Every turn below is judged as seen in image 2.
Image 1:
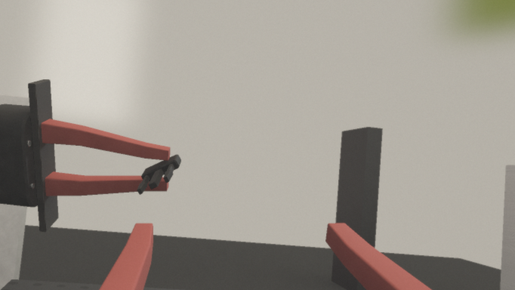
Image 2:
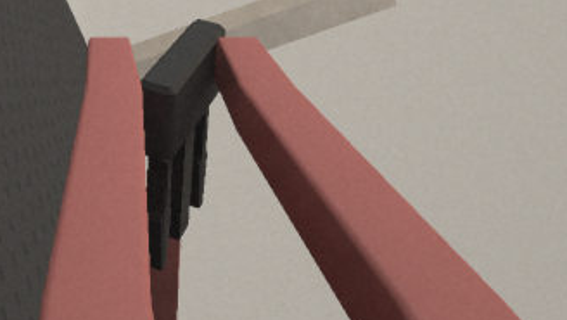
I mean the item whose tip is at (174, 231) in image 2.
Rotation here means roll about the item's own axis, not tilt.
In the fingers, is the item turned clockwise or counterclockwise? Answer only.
Clockwise

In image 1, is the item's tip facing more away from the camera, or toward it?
Toward

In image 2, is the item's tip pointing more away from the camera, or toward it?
Away
